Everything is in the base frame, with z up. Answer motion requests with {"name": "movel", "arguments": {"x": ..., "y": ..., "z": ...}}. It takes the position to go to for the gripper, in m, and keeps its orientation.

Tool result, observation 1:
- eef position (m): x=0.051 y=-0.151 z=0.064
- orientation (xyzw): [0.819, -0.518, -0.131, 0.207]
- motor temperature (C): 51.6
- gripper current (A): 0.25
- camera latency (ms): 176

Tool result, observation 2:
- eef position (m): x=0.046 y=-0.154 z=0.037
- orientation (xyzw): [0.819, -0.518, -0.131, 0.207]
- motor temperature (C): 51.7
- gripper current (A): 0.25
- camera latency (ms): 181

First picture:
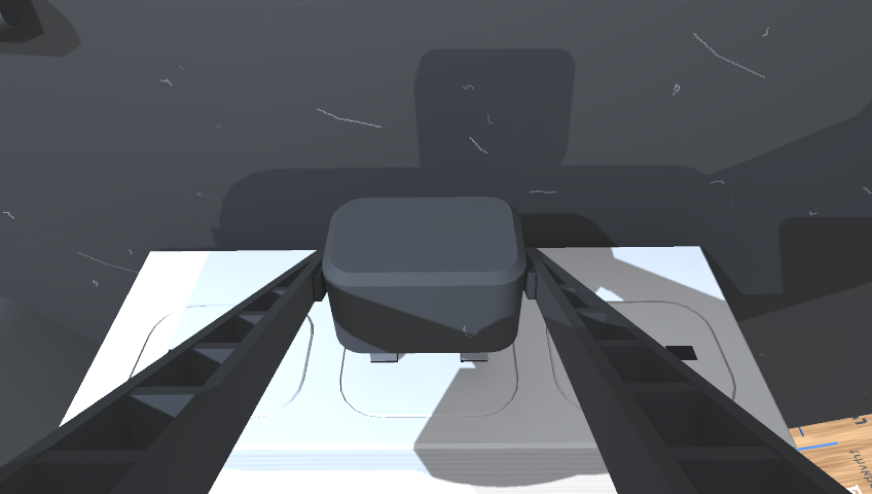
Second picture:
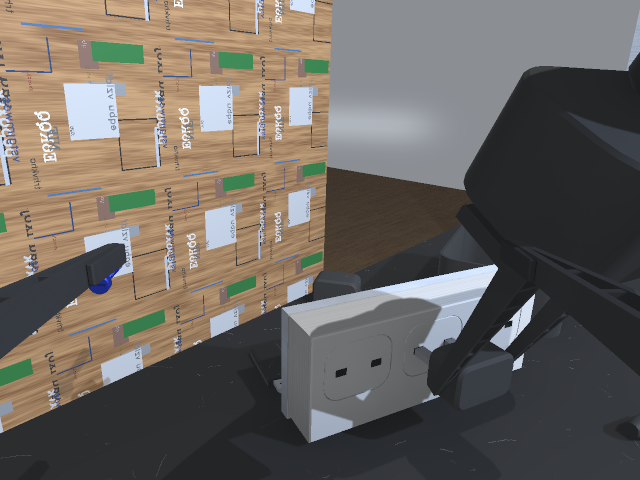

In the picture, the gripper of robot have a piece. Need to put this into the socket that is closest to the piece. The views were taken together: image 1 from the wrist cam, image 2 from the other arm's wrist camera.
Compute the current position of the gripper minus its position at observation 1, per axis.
x=-0.005 y=-0.003 z=-0.027
